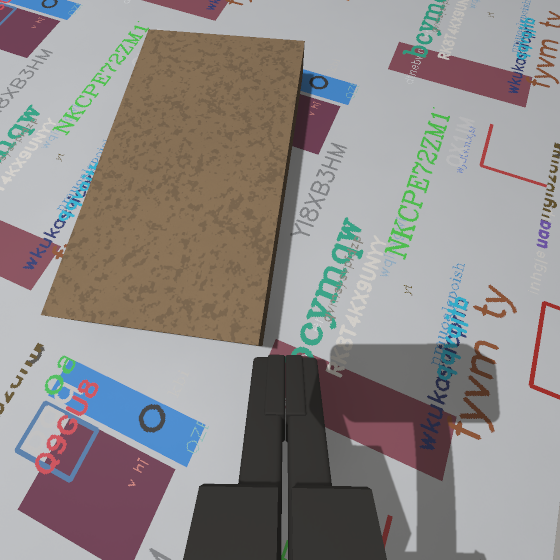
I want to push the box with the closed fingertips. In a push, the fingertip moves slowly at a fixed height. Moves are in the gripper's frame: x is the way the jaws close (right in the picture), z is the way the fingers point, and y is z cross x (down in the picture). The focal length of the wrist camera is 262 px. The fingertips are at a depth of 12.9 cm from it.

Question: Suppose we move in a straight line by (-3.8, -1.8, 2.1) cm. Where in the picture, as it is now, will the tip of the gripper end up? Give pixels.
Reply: (212, 313)

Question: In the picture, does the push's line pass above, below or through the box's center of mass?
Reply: Below it

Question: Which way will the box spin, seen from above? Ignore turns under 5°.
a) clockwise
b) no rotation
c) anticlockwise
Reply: a

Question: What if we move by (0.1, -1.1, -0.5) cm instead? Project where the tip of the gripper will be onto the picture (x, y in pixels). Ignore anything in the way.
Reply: (286, 364)

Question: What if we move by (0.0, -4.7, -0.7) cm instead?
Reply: (285, 307)

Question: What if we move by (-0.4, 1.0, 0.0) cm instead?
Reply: (277, 381)

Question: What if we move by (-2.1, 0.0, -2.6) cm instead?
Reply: (234, 424)
